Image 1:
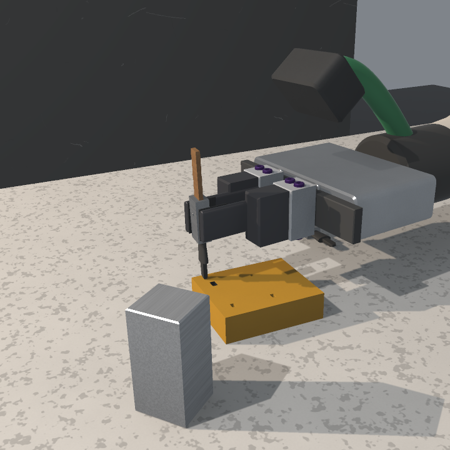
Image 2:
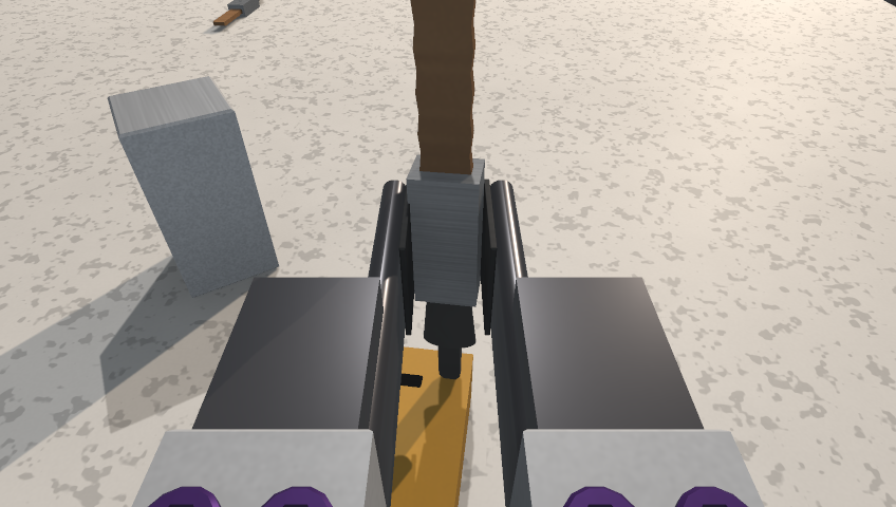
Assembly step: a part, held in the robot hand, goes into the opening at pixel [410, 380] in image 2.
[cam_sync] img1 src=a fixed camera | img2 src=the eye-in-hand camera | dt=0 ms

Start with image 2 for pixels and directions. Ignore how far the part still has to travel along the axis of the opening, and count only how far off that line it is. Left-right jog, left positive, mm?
8.2 mm
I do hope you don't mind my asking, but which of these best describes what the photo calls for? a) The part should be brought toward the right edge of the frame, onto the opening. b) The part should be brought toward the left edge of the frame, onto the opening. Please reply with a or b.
b
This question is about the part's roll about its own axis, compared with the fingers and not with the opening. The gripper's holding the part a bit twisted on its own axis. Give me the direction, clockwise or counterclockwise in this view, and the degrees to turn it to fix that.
Counterclockwise, 9°
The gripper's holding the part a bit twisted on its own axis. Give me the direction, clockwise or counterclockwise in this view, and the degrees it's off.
Clockwise, 9°
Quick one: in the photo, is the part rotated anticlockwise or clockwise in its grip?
It's rotated clockwise in its grip.
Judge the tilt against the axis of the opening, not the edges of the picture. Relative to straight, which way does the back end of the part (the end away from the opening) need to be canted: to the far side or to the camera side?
Camera side
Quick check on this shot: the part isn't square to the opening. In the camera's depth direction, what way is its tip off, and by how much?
Toward the camera, 2°
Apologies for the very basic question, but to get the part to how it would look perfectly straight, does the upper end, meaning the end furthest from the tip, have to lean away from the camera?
No
